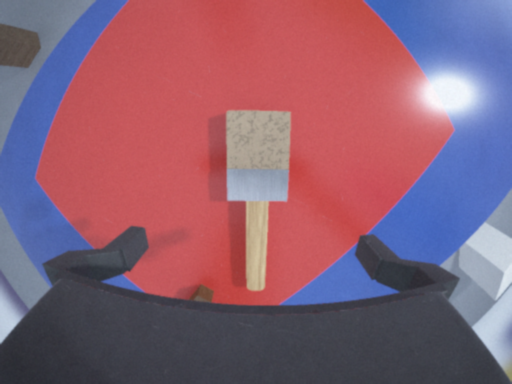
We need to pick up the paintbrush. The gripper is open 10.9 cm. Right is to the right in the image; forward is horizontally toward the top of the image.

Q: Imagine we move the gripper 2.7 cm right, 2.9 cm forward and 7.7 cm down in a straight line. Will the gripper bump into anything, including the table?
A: No
